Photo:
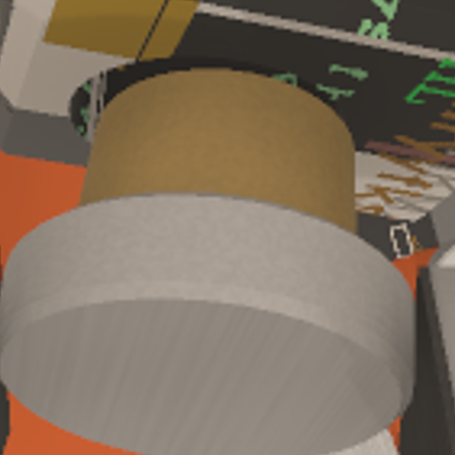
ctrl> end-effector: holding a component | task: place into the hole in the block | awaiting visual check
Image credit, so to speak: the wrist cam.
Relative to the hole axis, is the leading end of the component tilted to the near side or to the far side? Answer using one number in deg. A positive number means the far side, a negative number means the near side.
10

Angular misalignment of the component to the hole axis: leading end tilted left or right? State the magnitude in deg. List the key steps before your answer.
Leading end at x=225, y=149
20 mm back along its center line: x=206, y=333
If it were straight, that would be at x=213, y=346
The difference has a component of 8.2 px left
At about 10.96 px/mm, that's 8.2 / 10.96 = 0.7 mm
Its tail end leans asin(0.7 / 20) = 2° that way, so its leading end points right
Answer: 2° right

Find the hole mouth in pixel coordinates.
x=206, y=123

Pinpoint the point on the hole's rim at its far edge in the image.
x=204, y=177

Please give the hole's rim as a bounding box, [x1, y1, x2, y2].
[68, 56, 344, 177]

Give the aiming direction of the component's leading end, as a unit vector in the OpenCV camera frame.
[0.08, -0.87, 0.48]

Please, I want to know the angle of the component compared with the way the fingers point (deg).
33

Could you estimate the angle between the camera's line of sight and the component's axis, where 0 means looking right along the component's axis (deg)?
56

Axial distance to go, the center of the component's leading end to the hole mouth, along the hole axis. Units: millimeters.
2.4 mm

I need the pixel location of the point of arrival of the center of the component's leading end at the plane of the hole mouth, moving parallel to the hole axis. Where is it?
x=226, y=126

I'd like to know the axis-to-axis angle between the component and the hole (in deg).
10
